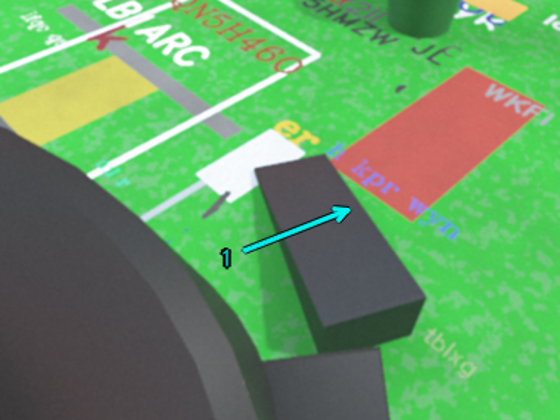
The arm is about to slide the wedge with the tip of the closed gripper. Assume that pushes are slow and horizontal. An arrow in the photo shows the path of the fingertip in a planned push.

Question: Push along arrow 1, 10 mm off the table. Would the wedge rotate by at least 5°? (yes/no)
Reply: yes

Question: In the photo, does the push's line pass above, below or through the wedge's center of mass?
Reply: Above it

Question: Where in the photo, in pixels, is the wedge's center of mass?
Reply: (335, 256)

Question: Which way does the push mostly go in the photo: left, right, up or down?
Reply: right
